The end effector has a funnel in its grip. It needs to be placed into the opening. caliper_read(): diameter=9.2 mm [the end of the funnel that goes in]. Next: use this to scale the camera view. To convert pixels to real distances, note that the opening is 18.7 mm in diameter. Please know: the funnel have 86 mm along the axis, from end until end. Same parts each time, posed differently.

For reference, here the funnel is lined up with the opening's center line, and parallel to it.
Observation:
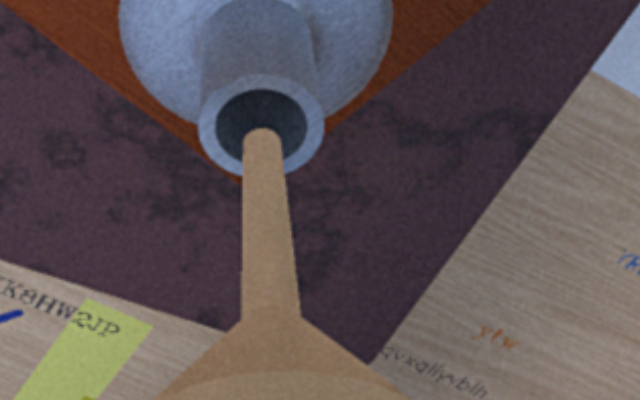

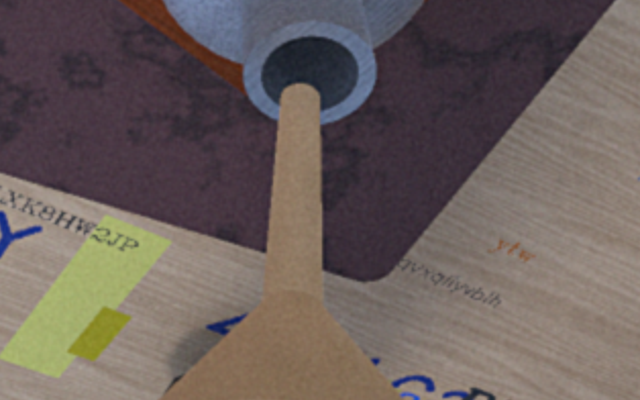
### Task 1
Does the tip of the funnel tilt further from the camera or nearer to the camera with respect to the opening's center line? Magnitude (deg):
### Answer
2 degrees nearer
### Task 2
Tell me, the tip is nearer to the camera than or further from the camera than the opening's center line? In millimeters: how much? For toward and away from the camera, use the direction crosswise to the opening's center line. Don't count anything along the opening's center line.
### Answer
2.1 mm further
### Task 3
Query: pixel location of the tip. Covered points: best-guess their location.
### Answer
[300, 98]
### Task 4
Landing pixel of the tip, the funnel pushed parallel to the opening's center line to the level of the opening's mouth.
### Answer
[298, 85]

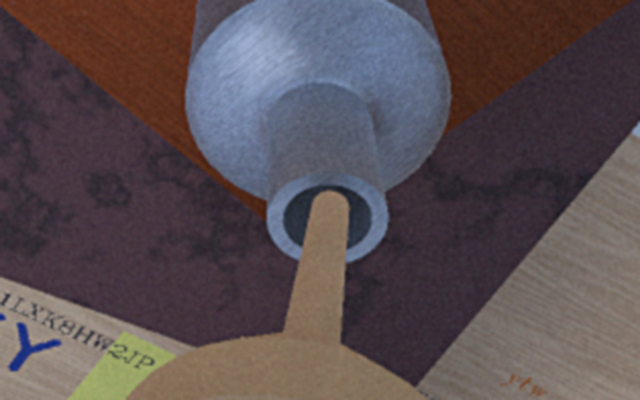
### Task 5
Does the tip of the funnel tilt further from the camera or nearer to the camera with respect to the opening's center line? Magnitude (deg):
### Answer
12 degrees further
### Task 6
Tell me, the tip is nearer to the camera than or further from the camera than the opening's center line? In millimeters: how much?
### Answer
7.8 mm nearer
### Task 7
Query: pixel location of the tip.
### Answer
[330, 207]
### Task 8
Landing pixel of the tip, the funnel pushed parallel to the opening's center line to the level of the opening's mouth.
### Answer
[329, 190]

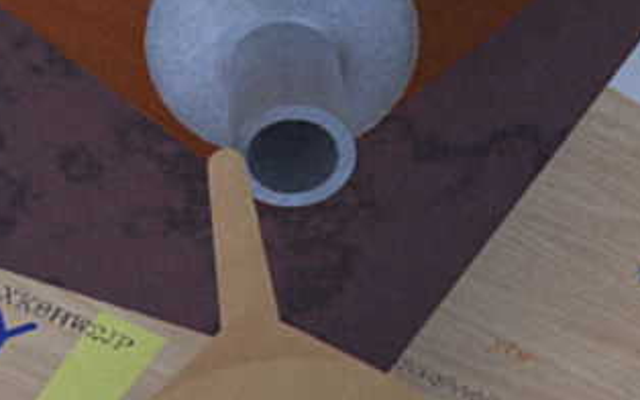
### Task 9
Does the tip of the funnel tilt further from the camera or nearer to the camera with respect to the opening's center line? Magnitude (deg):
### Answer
3 degrees further
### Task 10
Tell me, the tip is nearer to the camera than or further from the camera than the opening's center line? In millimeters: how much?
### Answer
1.2 mm nearer
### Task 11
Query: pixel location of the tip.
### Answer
[226, 164]
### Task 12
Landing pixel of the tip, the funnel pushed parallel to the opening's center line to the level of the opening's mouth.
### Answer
[226, 155]
